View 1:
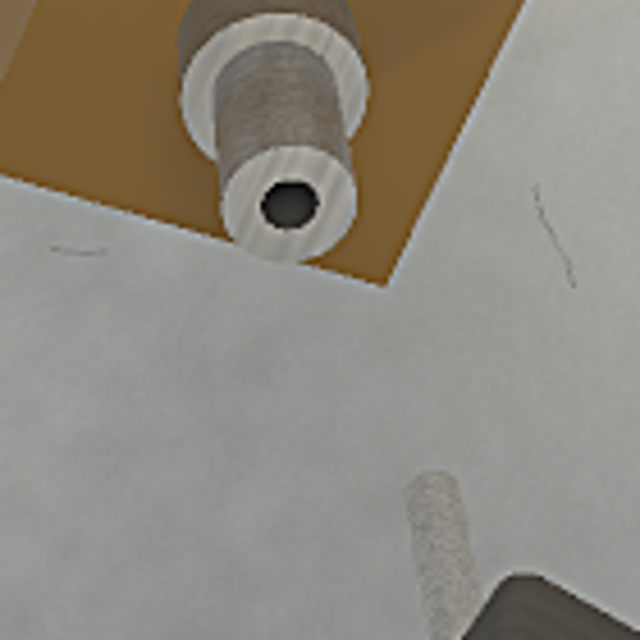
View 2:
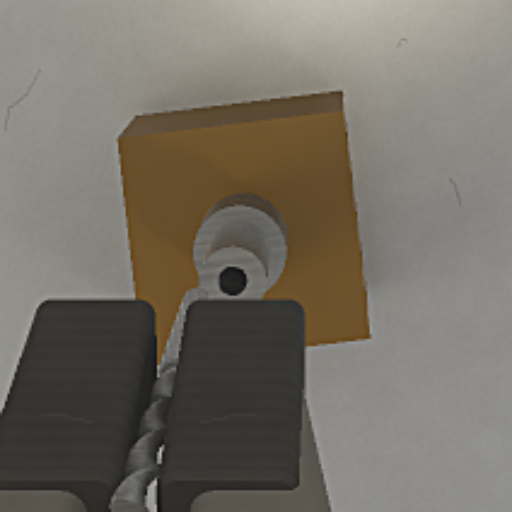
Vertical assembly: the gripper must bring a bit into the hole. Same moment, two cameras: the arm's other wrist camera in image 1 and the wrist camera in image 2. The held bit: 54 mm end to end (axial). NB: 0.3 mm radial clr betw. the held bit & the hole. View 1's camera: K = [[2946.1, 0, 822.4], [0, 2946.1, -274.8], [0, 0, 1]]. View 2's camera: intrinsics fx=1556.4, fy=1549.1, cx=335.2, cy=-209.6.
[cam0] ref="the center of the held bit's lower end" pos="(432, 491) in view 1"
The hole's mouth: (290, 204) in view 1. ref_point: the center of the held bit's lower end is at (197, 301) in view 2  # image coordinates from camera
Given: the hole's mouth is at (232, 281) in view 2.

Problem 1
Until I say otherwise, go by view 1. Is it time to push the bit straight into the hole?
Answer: Not yet. Move the bit 5.4 mm left and 2.0 mm towards the camera. Then push it straight in.
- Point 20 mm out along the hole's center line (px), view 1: (314, 382)
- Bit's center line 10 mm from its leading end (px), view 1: (453, 606)
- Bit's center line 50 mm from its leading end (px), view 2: (137, 488)
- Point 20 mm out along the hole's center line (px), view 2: (220, 327)
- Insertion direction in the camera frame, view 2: [0.00, 0.05, 1.00]
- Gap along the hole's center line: 29.7 mm
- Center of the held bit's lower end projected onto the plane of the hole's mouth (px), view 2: (218, 236)
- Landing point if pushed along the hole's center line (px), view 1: (379, 215)
